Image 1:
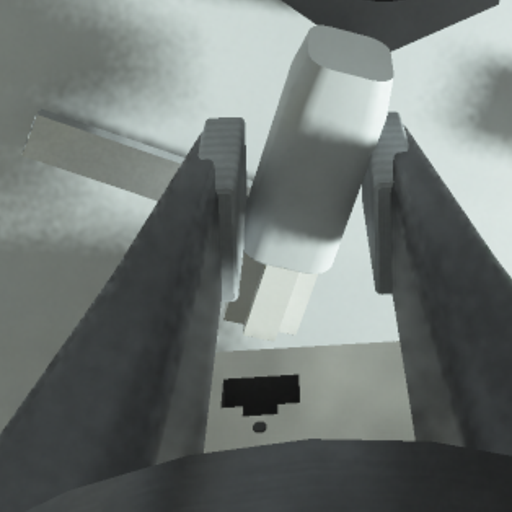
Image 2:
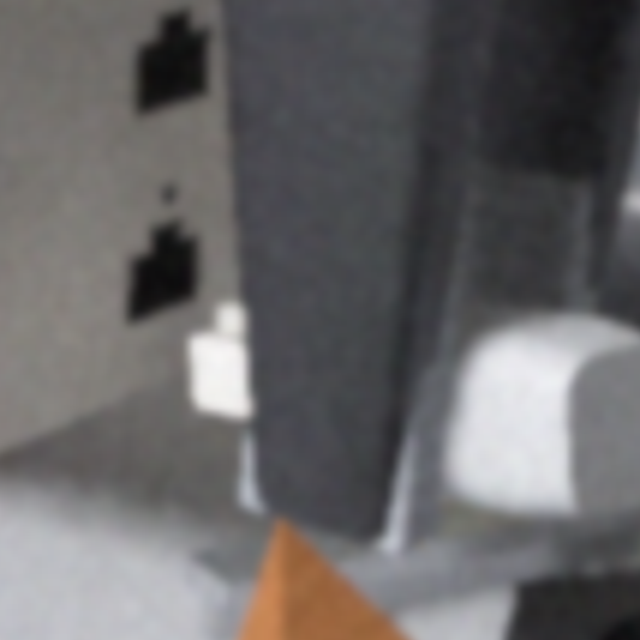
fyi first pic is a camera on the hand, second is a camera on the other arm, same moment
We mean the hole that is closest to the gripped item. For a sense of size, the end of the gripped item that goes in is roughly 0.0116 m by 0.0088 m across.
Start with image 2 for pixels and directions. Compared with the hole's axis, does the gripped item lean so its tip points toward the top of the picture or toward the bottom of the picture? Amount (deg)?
down, 4 degrees
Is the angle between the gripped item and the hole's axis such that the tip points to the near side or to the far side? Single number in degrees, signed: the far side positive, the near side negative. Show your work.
If it were straight, the gripped item would be seen about 59° from end-on
It's seen about 39° from end-on
Its rear end leans 59 - 39 = 20° to the near side, so its tip points to the far side
=> 20
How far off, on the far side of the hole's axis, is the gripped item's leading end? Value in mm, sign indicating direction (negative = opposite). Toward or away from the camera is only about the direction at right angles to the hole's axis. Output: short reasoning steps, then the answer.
Image 2: tip at (241, 359), hole at (164, 278)
Image 1: tip at (260, 313), hole at (261, 390)
Let g be the gap along the axis, d the offset away from image 2's camera, and s the offset downward in image 2
s ≈ 5.4 mm
In image 2 it looks 8.9 mm out along the axis: 0.83 g + 0.55 d - 0.01 s = 8.9
In image 1 it looks 0.3 mm across the axis (right is positive): -0.91 d + 0.41 s = 0.3
Solving: g = 9.4 mm, d = 2.1 mm
=> 2.1
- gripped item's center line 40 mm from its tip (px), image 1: (334, 100)
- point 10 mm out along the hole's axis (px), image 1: (259, 331)
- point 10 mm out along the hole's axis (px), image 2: (250, 301)
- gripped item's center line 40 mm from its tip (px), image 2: (549, 415)
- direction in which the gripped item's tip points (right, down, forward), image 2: [-0.51, -0.13, 0.85]
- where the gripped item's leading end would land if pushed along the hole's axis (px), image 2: (161, 337)
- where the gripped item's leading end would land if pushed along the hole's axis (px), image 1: (262, 366)
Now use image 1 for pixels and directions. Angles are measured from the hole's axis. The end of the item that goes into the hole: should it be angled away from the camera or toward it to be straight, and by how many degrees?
Toward the camera, 12°
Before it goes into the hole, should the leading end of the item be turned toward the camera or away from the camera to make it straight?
toward
